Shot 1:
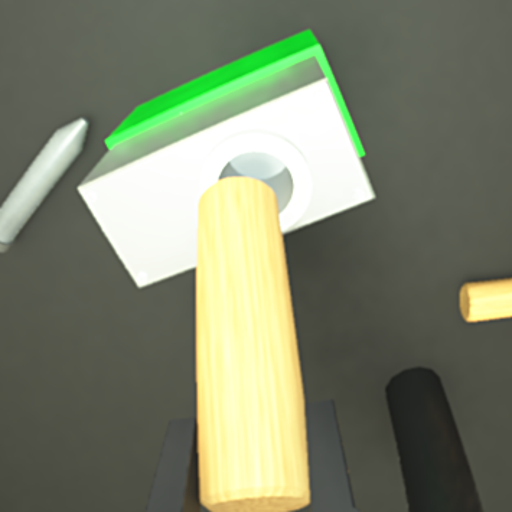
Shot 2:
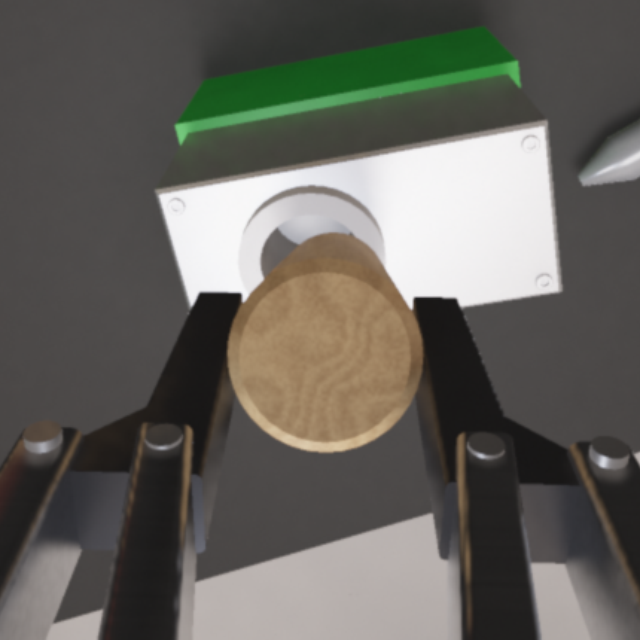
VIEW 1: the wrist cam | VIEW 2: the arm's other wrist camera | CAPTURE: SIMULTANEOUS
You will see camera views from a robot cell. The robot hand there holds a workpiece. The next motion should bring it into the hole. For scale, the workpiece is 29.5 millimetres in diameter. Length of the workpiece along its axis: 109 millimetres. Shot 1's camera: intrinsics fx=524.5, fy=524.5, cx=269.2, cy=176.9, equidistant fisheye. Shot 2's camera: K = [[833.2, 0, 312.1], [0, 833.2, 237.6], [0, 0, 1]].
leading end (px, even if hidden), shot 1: (237, 202)
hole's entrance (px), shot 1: (255, 187)
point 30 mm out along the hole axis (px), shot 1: (252, 222)
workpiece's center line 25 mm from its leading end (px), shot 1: (240, 255)
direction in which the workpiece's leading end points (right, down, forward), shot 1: [-0.09, -0.68, 0.73]
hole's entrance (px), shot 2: (311, 263)
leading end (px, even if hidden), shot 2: (333, 284)
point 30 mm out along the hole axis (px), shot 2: (308, 313)
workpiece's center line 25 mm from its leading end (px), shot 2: (332, 294)
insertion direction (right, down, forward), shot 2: [0.03, -0.40, 0.92]
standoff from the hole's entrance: 12.5 mm
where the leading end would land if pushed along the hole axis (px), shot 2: (333, 265)
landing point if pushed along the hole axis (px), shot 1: (239, 189)
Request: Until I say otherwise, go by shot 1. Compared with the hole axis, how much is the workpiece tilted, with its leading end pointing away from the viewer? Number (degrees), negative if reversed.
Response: -20
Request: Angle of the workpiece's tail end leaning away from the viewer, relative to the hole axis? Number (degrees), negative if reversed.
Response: 20
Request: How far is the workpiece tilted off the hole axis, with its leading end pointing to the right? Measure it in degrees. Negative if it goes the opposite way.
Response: -8
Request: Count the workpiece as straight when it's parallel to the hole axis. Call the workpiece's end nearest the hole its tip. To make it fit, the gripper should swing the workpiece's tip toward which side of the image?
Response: Right
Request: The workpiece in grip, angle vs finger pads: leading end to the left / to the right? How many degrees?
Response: 1° left
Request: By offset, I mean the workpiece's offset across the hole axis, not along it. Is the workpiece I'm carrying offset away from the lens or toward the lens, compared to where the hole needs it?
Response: It's offset away from the lens.
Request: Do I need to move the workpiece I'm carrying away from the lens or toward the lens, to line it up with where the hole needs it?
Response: I need to move it toward the lens.
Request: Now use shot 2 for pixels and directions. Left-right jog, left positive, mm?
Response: 6.4 mm
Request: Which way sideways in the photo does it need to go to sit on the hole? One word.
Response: left
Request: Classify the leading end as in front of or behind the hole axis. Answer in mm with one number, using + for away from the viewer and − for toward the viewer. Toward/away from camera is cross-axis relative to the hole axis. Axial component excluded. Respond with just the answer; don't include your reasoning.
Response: 0.4
